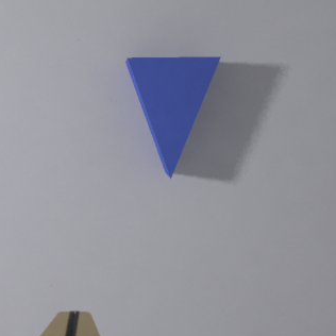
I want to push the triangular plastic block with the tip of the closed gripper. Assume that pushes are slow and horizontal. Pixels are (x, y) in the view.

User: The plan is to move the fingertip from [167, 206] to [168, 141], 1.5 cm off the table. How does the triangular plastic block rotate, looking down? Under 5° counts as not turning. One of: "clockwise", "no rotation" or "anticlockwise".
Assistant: no rotation
